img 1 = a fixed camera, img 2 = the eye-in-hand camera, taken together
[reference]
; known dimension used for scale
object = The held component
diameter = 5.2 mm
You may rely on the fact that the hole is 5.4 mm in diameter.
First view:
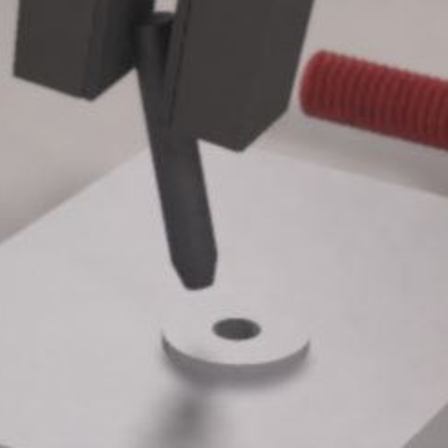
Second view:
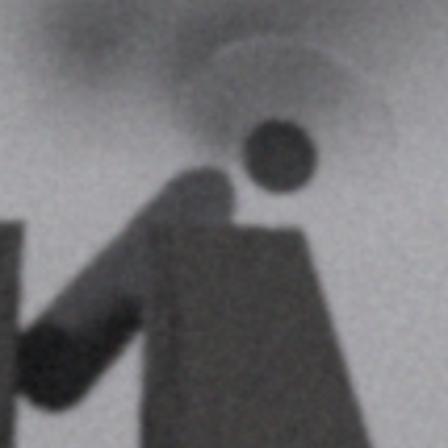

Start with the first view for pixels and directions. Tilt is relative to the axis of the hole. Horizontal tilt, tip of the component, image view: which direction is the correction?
Left

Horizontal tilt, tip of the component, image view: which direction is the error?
Right

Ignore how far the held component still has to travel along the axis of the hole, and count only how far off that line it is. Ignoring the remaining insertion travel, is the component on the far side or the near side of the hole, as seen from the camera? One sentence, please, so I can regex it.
It is on the far side.

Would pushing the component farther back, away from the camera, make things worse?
Yes

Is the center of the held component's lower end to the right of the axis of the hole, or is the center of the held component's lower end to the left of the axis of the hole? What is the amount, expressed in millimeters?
left, 4.2 mm

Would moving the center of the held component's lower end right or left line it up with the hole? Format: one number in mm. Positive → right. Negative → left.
4.2

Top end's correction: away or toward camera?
toward

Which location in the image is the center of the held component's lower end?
[199, 284]

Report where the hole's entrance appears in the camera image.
[236, 329]

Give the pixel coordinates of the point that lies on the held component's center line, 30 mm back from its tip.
[152, 23]

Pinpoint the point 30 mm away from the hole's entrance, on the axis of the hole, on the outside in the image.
[245, 75]

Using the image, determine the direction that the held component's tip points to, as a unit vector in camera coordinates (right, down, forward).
[0.14, 0.94, 0.32]

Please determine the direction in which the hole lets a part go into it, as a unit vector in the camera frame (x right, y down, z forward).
[-0.06, 0.92, 0.39]

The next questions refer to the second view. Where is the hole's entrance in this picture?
[279, 157]

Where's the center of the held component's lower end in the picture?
[213, 190]

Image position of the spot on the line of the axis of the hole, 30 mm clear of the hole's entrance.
[242, 335]

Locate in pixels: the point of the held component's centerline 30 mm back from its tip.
[52, 365]

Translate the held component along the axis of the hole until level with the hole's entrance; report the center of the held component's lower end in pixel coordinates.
[219, 165]

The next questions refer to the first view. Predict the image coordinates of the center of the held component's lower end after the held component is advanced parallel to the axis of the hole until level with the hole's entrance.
[198, 324]
